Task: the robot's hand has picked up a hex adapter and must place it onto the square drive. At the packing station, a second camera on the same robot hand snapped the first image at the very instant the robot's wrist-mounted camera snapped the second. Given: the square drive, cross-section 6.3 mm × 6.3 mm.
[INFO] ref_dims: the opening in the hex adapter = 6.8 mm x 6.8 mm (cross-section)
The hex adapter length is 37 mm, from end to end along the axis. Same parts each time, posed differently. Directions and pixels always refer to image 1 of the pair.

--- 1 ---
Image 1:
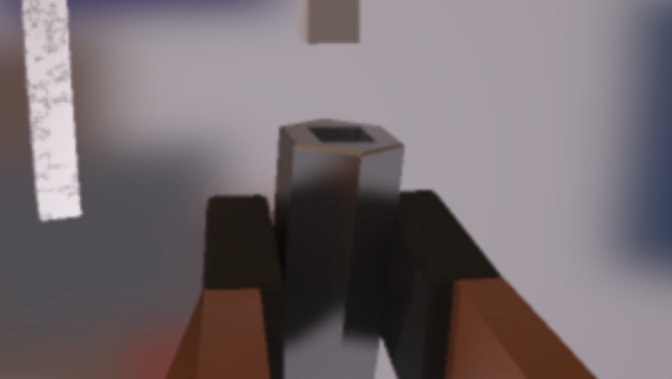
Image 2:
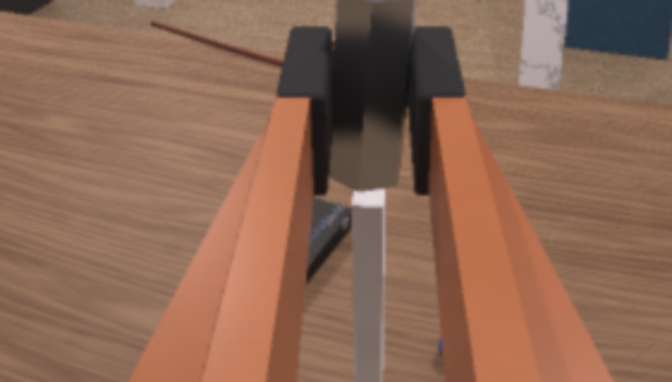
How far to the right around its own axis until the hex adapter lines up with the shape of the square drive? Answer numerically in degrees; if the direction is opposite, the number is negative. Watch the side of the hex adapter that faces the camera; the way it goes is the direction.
-3
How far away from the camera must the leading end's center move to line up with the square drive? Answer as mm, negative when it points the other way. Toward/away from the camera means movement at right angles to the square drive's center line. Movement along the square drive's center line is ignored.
+6.2
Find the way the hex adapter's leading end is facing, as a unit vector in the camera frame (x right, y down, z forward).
[0.05, -0.95, -0.30]
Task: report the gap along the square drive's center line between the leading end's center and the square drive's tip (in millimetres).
10.2 mm

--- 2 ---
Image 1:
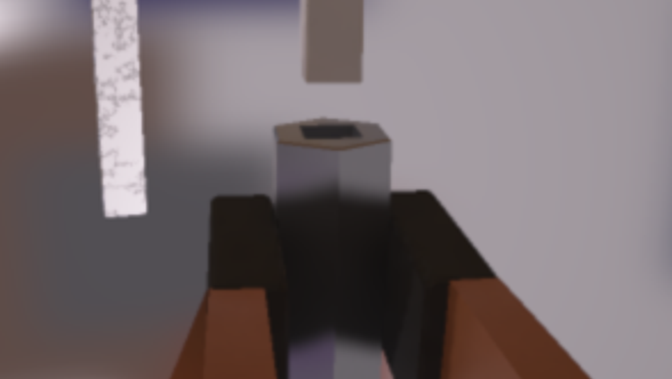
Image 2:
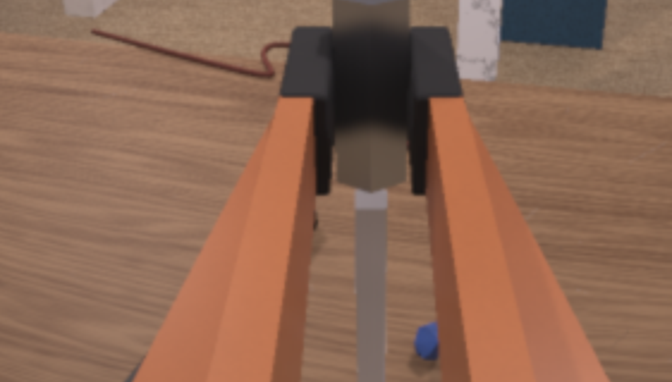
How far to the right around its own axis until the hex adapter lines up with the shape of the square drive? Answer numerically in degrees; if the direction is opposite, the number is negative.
0
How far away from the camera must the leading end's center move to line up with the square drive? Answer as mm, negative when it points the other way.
0.0
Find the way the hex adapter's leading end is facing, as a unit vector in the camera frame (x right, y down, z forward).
[-0.02, -0.96, -0.28]
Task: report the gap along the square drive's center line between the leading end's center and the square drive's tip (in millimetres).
6.3 mm

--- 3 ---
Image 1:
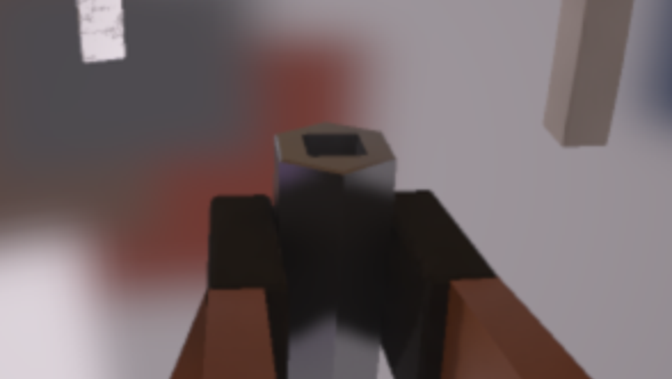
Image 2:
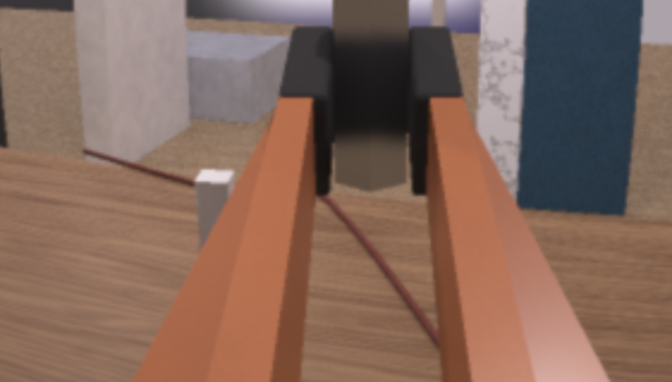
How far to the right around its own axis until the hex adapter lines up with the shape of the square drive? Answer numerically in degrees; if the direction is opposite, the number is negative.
+2
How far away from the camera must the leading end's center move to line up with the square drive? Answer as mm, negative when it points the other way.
+9.8
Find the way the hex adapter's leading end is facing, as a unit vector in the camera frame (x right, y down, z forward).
[-0.01, -0.91, -0.40]
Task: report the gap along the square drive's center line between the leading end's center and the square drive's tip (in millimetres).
0.7 mm
